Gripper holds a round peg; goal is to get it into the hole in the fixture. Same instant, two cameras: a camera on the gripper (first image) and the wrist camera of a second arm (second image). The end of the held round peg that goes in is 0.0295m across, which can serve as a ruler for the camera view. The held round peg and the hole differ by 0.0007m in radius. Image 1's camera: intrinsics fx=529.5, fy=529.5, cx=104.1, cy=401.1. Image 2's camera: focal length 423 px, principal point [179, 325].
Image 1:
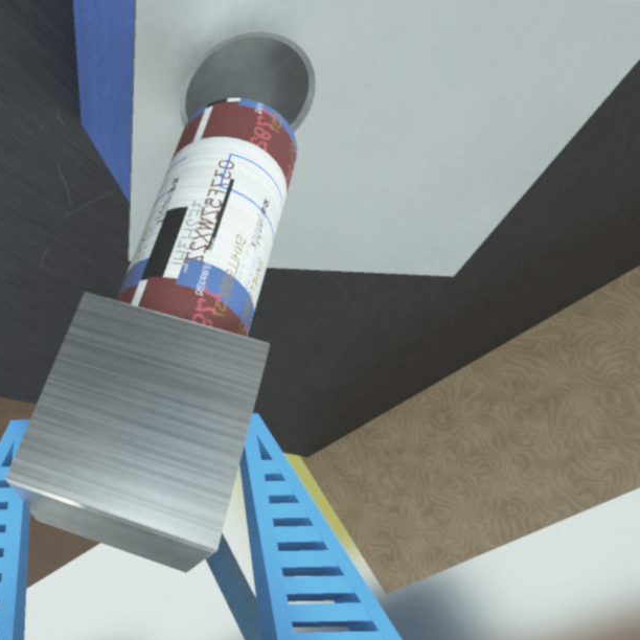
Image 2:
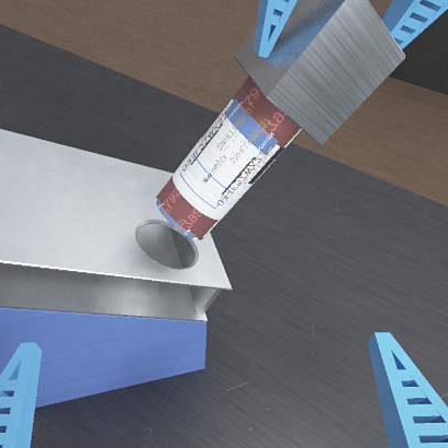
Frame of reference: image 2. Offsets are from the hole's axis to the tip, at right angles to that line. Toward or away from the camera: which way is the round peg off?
Away from the camera

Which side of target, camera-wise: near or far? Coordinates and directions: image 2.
Far.

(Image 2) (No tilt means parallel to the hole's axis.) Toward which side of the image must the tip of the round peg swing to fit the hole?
Right

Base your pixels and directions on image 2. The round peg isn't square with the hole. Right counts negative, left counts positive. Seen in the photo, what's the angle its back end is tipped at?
-10°

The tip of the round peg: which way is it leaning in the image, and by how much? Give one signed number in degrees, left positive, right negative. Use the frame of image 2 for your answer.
10°

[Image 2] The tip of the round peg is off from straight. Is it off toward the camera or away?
toward

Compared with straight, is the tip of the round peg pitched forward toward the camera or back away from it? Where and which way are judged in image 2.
The tip is pitched forward toward the camera.

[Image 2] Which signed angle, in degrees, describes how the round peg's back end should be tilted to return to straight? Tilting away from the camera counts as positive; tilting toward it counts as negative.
-11°
